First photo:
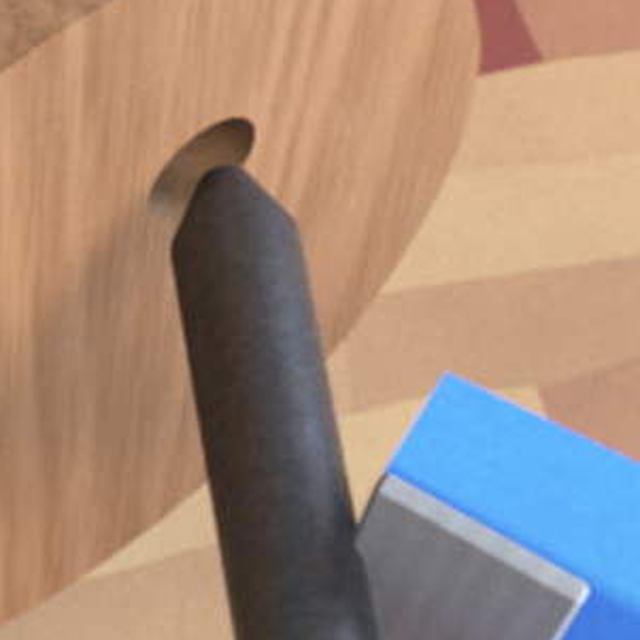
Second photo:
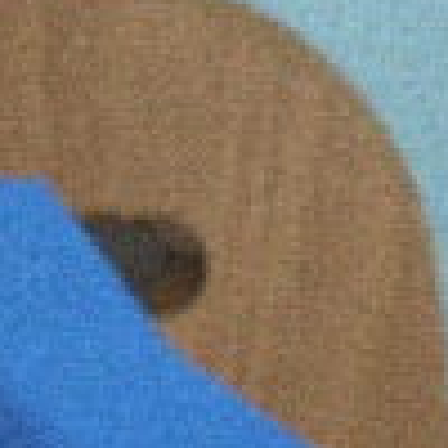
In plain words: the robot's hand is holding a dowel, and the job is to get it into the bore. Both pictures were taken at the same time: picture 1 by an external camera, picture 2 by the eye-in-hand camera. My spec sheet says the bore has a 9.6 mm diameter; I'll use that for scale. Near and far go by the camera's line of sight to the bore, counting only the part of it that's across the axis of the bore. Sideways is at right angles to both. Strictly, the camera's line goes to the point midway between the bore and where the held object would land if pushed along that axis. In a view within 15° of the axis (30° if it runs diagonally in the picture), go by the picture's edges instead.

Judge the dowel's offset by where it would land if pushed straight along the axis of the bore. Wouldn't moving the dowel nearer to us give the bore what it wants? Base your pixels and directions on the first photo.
No

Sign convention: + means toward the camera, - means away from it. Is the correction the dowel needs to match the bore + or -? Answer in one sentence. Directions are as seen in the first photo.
The correction is -.

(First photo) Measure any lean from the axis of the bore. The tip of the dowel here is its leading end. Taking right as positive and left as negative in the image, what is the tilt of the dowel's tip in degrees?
25°

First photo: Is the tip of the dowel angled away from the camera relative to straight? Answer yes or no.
yes

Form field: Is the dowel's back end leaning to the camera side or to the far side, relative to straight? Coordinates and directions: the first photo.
The back end leans 17° to the camera side.
